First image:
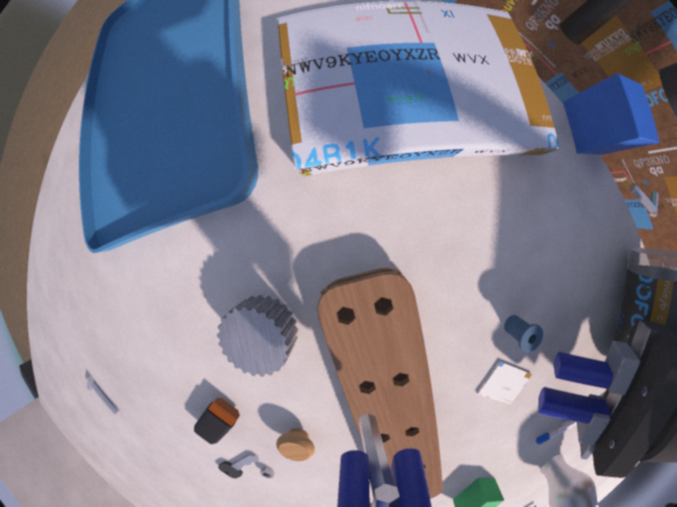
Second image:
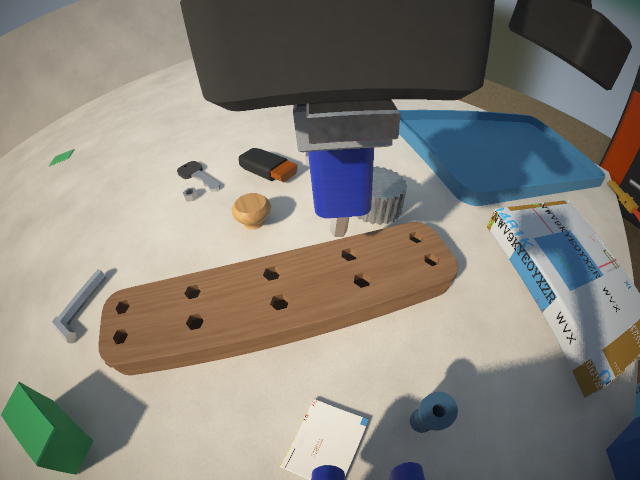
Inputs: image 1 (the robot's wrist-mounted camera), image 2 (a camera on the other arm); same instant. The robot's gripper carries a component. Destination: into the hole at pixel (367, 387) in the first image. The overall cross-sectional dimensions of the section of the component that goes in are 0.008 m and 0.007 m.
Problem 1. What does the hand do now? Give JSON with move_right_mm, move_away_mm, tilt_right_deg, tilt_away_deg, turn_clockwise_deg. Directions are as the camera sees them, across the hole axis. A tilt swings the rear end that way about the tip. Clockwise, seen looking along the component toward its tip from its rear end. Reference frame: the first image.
{"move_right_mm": 0.4, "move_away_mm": -6.3, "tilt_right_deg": -7, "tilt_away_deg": 2, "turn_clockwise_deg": -16}
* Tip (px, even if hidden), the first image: (367, 419)
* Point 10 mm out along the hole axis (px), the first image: (367, 400)
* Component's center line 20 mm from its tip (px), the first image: (374, 451)
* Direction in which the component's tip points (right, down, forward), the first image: [-0.05, -0.10, 0.99]
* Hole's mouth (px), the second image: (349, 254)
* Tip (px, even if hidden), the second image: (338, 231)
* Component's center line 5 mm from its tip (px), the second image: (339, 224)
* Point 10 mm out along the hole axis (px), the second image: (350, 240)
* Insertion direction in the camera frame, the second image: [0.00, 0.69, 0.73]
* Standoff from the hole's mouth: 16.3 mm
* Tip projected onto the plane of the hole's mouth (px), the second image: (336, 254)
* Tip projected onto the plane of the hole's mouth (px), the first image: (366, 397)
